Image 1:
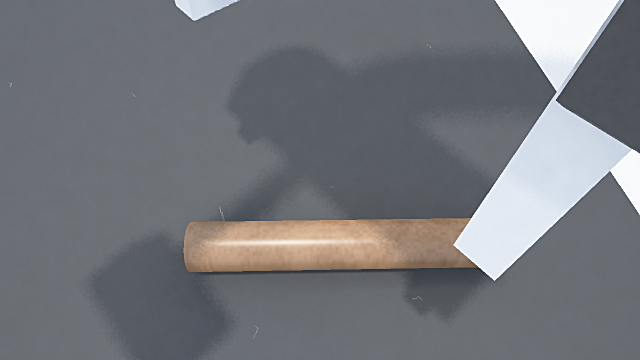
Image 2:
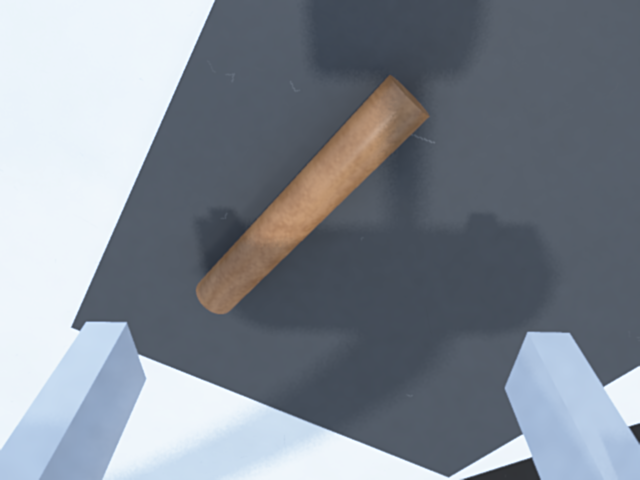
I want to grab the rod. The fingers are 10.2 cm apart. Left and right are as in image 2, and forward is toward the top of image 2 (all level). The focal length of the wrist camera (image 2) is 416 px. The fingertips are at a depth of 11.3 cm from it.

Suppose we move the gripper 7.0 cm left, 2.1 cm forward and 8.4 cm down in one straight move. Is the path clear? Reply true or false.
false

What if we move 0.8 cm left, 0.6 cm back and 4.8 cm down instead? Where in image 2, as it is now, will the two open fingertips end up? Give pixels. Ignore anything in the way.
(170, 260) and (440, 266)
